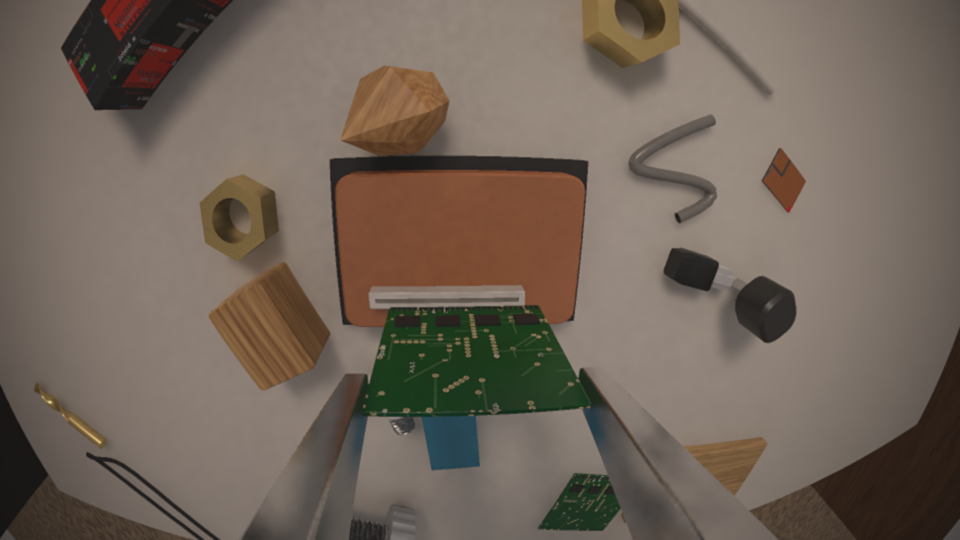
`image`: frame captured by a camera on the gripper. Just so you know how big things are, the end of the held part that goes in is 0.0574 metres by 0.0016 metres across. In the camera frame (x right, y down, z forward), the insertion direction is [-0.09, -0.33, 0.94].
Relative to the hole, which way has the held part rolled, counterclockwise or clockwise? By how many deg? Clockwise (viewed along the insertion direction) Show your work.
Across its leading end, its midline runs from (392, 308) to (536, 306)
Matched to the hole, that would run from (392, 308) to (536, 306)
So it's rolled about 0°
=> 0°

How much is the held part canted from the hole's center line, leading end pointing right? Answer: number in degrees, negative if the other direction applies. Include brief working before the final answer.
Leading end at (464, 308)
50 mm back along its center line: (474, 382)
If it were straight, that would be at (474, 383)
The difference has a component of 0.1 px right
At about 3.67 px/mm, that's 0.1 / 3.67 = 0.0 mm
Its back end leans asin(0.0 / 50) = 0° that way
=> 0

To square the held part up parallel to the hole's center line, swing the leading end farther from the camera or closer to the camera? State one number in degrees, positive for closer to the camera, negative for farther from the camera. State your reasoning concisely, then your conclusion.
If it were straight, the held part would be seen about 25° from end-on
It's seen about 24° from end-on
Its back end leans 25 - 24 = 1° closer to the camera, so its leading end points farther from the camera
=> +1
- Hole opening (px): (447, 300)
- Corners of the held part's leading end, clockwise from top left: (391, 306), (536, 304), (535, 308), (392, 310)
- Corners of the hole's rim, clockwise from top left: (376, 298), (517, 297), (517, 301), (376, 303)
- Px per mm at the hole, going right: 2.5
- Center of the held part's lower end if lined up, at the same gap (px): (447, 308)
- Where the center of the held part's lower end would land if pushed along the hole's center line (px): (463, 300)
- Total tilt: 0°
